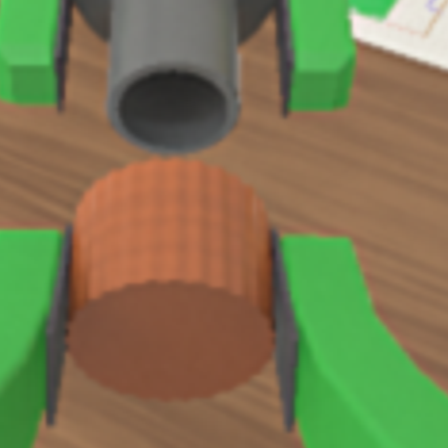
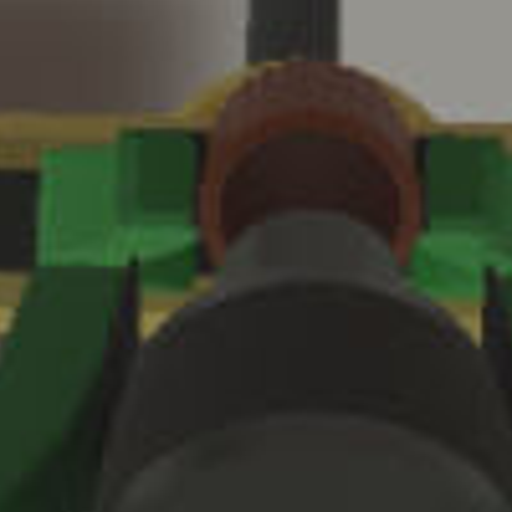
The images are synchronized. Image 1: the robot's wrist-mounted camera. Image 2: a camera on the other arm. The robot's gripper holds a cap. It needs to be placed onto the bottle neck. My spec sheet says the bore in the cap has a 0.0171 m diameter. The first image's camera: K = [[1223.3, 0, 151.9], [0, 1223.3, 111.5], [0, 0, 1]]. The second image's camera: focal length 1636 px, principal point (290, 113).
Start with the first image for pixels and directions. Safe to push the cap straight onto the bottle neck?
Yes. It's lined up and straight, so slide it straight on.
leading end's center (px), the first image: (171, 224)
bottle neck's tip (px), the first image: (173, 110)
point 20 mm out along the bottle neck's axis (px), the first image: (171, 241)
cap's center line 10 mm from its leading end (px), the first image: (170, 299)
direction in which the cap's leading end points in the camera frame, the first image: [0.02, -0.70, 0.71]
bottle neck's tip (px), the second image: (310, 297)
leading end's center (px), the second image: (310, 214)
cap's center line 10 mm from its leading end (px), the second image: (310, 175)
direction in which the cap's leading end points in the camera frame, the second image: [-0.01, 0.33, -0.94]
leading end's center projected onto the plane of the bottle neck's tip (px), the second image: (310, 297)
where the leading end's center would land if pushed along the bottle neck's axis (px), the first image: (173, 110)
